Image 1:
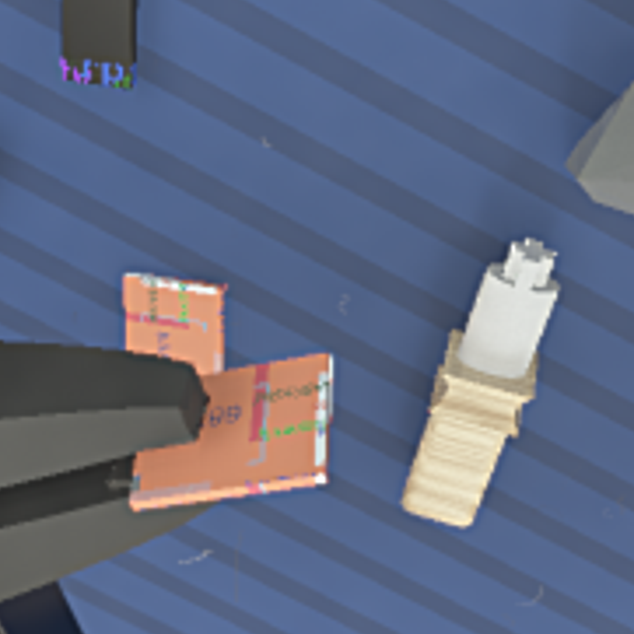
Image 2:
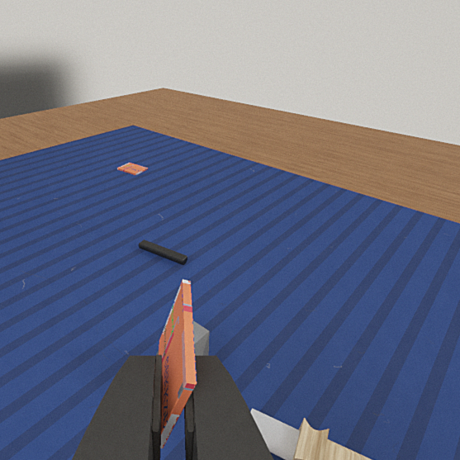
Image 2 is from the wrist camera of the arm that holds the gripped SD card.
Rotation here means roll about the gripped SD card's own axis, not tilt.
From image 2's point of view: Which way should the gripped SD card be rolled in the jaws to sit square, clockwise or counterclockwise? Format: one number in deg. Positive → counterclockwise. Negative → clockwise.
16
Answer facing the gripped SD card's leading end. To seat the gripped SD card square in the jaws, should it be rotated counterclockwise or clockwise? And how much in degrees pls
16° clockwise
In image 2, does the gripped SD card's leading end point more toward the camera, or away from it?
Away
